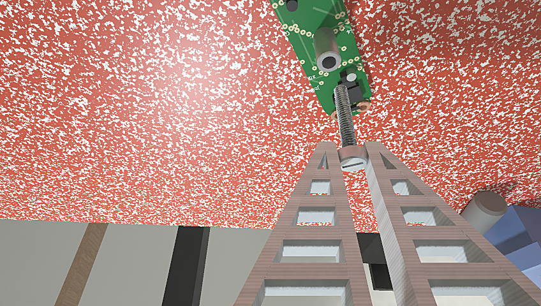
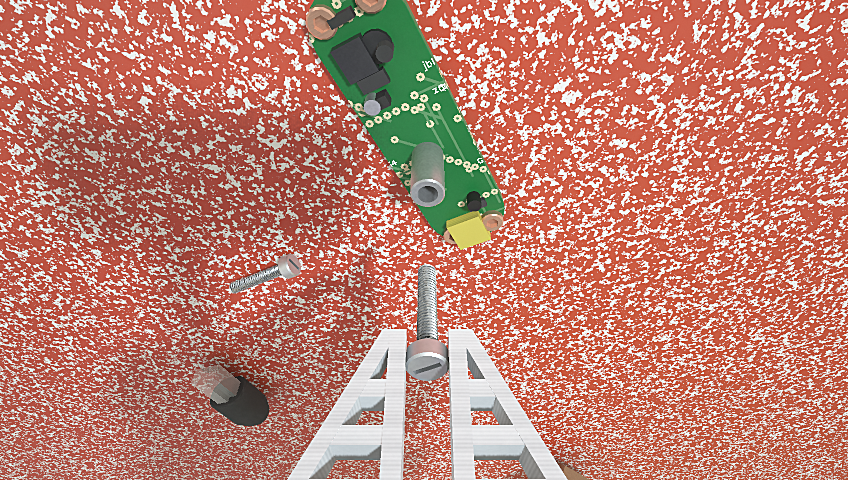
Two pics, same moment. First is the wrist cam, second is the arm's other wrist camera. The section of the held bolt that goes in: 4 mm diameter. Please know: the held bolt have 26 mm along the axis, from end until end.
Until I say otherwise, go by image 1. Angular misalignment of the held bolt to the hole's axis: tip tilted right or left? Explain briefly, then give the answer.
Tip at (340, 89)
20 mm back along its center line: (349, 145)
If it were straight, that would be at (351, 139)
The difference has a component of 3.2 px left
At about 4.02 px/mm, that's 3.2 / 4.02 = 0.8 mm
Its back end leans asin(0.8 / 20) = 2° that way, so its tip points right
So: Right

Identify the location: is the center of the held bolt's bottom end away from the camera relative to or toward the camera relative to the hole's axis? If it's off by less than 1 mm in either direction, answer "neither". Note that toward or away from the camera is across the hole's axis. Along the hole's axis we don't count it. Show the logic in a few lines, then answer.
Image 1: tip at (340, 89), hole at (329, 62)
Image 2: tip at (427, 270), hole at (427, 194)
Let g be the gap along the axis, d the offset away from image 1's camera, and s the offset to the right in image 1
s ≈ 1.7 mm
In image 1 it looks 8.3 mm out along the axis: 0.58 g + 0.82 d - 0.01 s = 8.3
In image 2 it looks 16.4 mm out along the axis: 0.61 g - 0.75 d + 0.25 s = 16.4
Solving: g = 20.7 mm, d = -4.5 mm
So: Toward

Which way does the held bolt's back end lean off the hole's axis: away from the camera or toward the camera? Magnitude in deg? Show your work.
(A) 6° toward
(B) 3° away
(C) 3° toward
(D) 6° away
If it were straight, the held bolt would be seen about 40° from end-on
It's seen about 46° from end-on
Its back end leans 46 - 40 = 6° away from the camera, so its tip points toward the camera
So: D

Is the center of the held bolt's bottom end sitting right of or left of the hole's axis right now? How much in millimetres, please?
1.7 mm right

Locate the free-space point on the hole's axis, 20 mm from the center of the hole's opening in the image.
(336, 100)

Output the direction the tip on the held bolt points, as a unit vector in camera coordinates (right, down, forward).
[0.00, -0.84, 0.54]

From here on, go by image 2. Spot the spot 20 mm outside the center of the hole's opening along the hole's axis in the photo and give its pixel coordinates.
(427, 252)

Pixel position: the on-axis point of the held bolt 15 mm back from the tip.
(427, 321)

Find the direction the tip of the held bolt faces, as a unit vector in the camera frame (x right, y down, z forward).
[0.00, -0.60, 0.80]

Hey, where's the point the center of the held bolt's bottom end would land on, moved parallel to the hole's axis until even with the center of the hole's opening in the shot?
(427, 209)

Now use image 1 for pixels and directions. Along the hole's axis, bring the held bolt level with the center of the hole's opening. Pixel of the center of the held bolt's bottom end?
(331, 50)
